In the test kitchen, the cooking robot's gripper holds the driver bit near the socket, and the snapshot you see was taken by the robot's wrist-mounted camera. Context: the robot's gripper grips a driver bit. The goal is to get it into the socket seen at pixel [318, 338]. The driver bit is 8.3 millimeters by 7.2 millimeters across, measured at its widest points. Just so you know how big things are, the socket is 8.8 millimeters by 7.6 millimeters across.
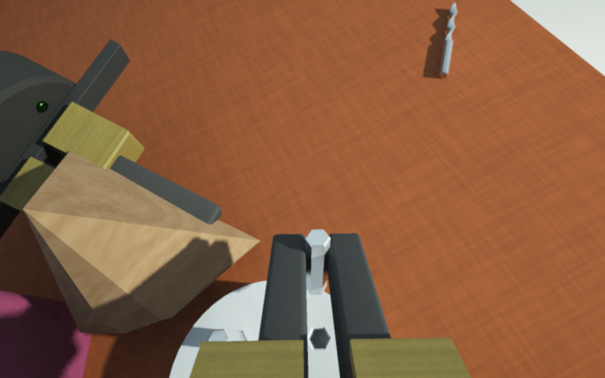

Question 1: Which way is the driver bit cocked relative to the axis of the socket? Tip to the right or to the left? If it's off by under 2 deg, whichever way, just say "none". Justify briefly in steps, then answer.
Tip at [315, 286]
30 mm back along its center line: [317, 238]
If it were straight, that would be at [303, 270]
The difference has a component of 13.6 px to the right
At about 3.14 px/mm, that's 13.6 / 3.14 = 4.3 mm
Its rear end leans asin(4.3 / 30) = 8° that way, so its tip points to the left
Answer: Left
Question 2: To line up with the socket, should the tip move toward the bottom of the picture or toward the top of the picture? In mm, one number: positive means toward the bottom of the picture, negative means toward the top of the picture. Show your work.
Tip at [315, 286], socket at [318, 338]
Gap along the axis ≈ 16.2 mm
Pushed straight in, it lands at [320, 293]
Its miss has a component of 44.8 px toward the top of the picture
Scale that way ≈ 2.53 px/mm
Offset = 44.8 / 2.53 = 17.7 mm
Answer: +17.7
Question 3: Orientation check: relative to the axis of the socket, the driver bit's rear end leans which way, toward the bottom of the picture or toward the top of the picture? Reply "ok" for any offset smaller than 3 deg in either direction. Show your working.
Tip at [315, 286]
30 mm back along its center line: [317, 238]
If it were straight, that would be at [303, 270]
The difference has a component of 33.1 px toward the top of the picture
At about 3.11 px/mm, that's 33.1 / 3.11 = 10.6 mm
Its rear end leans asin(10.6 / 30) = 21° that way, so its tip points toward the bottom of the picture
Answer: Up
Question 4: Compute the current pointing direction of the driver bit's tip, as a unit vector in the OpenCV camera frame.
[0.00, 0.71, 0.70]
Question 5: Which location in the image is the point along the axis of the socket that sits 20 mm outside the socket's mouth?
[311, 336]
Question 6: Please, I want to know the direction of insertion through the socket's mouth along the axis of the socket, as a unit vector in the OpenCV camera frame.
[0.15, 0.41, 0.90]
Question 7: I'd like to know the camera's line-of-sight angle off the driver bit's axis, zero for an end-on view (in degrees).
30 deg
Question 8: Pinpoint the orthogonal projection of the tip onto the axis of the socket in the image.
[313, 336]
